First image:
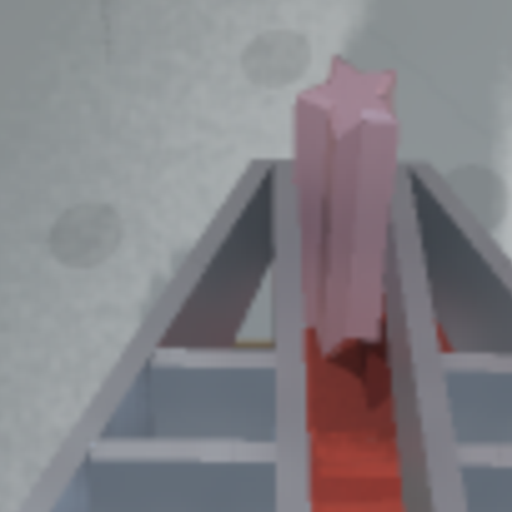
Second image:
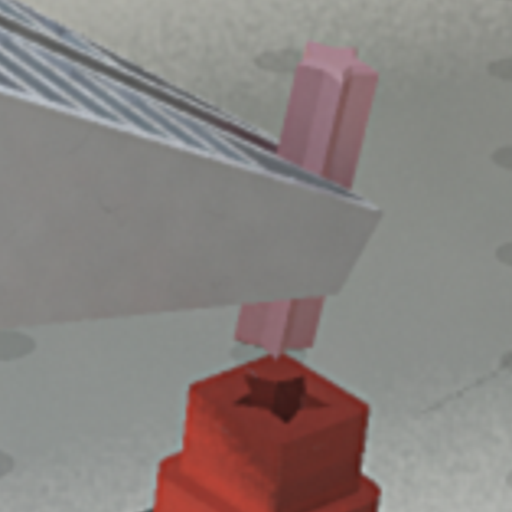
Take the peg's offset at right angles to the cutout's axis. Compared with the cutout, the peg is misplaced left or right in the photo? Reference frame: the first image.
Left
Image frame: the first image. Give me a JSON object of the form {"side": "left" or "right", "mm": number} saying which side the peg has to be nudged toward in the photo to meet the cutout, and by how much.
{"side": "right", "mm": 3.7}
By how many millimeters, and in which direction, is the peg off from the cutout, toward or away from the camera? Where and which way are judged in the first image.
2.1 mm away from the camera
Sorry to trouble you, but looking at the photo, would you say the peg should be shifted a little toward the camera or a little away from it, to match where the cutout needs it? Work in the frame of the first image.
toward
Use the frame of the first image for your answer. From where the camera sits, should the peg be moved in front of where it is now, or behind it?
in front
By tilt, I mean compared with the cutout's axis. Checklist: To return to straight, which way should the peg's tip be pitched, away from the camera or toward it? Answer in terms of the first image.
The tip should be pitched 3° away from the camera.
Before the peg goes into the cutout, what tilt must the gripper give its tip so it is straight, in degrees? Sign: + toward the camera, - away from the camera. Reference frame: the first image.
-3°
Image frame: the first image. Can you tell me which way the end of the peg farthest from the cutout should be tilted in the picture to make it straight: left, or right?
Left
